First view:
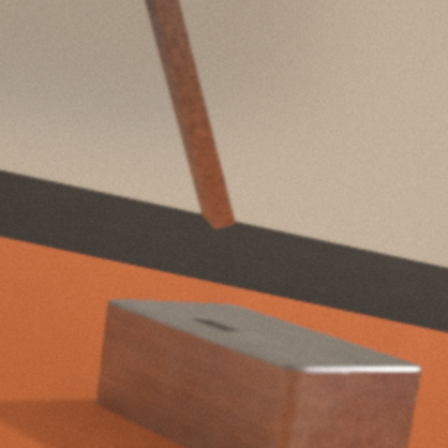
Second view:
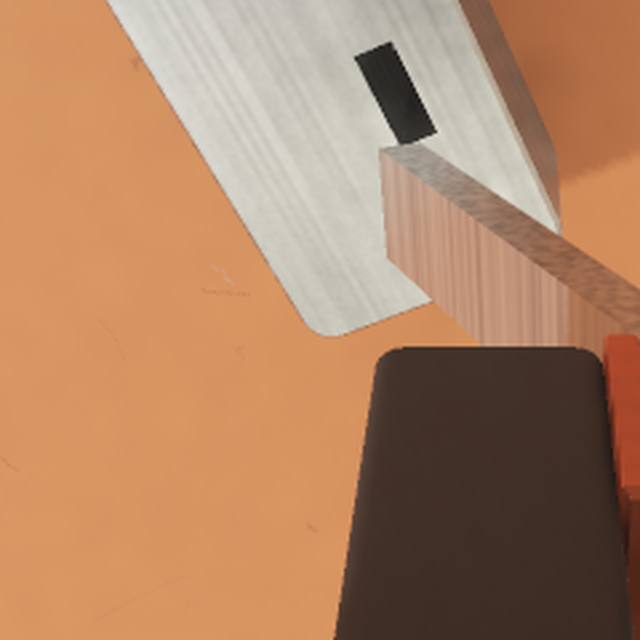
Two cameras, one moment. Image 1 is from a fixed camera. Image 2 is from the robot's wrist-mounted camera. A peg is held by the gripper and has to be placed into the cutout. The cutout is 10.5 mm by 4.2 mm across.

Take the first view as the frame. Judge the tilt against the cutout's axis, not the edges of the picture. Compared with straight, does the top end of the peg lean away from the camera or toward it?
toward
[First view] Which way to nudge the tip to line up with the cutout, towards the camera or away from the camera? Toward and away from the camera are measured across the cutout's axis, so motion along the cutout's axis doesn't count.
Towards
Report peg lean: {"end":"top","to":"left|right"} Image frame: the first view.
{"end":"top","to":"left"}
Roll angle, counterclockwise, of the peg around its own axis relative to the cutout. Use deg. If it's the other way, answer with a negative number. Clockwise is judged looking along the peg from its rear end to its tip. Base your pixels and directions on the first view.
-23
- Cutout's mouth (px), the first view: (217, 325)
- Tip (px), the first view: (218, 219)
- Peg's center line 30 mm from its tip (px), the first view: (173, 47)
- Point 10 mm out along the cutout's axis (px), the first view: (224, 269)
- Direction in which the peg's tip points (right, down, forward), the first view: [0.19, 0.86, 0.48]
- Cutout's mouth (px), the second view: (396, 95)
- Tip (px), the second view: (402, 200)
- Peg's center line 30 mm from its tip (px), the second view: (550, 318)
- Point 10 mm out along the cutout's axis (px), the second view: (388, 136)
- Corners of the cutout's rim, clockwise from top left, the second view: (353, 57), (391, 40), (437, 132), (400, 147)
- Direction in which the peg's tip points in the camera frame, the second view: [-0.41, -0.39, 0.83]
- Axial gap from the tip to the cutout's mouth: 18.4 mm
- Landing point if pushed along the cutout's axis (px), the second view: (414, 118)
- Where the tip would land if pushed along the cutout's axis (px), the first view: (204, 321)
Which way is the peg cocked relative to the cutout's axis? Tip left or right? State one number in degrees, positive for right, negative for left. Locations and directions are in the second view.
-22
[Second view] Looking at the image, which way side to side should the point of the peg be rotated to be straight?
Right
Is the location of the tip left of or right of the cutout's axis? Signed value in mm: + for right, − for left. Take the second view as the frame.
+2.2
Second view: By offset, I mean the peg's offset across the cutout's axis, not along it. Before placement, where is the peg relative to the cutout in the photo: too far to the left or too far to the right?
It's too far to the right.
